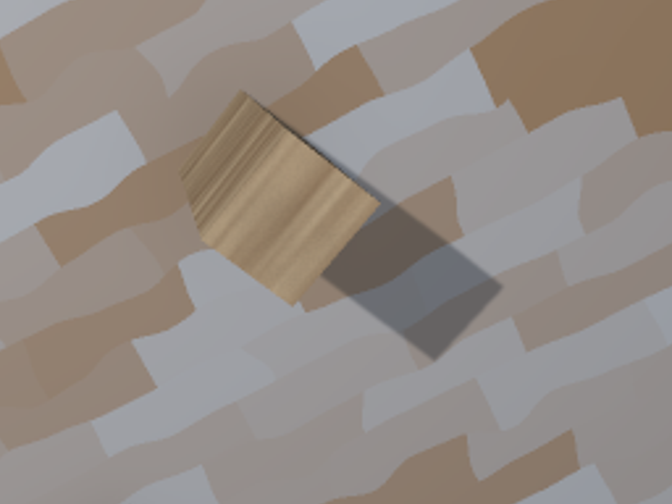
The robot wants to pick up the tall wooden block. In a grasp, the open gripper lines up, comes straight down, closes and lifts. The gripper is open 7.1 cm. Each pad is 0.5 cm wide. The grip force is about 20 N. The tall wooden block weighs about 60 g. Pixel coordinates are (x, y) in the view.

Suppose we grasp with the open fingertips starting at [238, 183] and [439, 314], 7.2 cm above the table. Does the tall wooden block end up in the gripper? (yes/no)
no
